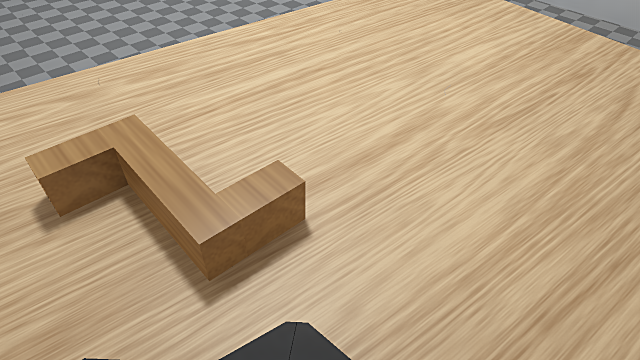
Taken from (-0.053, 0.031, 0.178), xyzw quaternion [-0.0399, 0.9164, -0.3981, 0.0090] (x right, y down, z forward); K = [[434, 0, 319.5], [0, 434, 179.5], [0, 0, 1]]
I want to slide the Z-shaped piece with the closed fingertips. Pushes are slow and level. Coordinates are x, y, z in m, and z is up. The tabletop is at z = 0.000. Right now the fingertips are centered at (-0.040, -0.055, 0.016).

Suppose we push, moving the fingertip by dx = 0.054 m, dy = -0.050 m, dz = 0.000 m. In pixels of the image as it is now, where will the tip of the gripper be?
(199, 223)

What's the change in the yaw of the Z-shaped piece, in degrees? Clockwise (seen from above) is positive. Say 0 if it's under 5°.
0
